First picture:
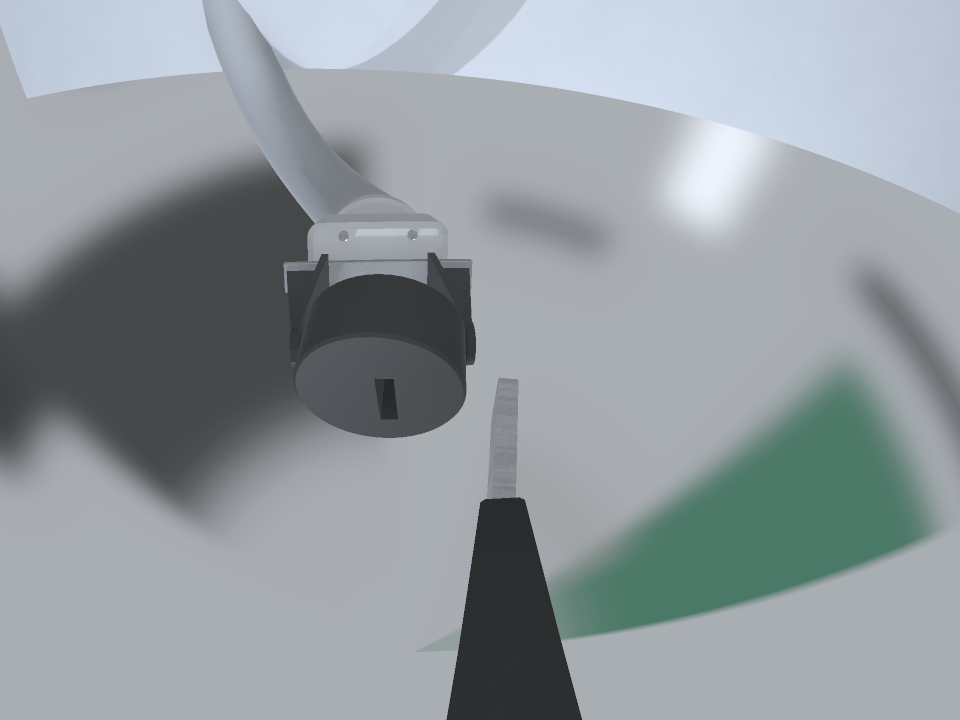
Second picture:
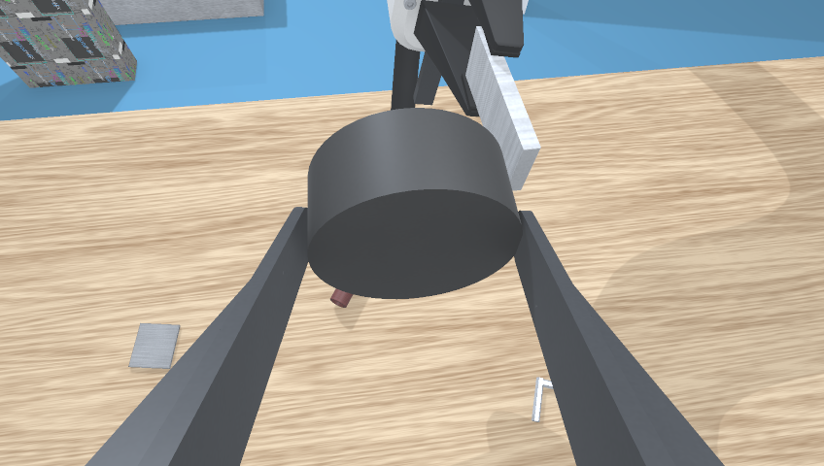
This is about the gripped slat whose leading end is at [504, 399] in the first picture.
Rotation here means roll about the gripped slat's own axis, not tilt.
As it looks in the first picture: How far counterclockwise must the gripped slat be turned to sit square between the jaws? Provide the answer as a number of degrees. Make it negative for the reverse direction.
+7
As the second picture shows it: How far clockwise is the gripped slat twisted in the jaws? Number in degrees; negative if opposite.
-7
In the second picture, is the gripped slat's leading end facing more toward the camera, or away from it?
toward
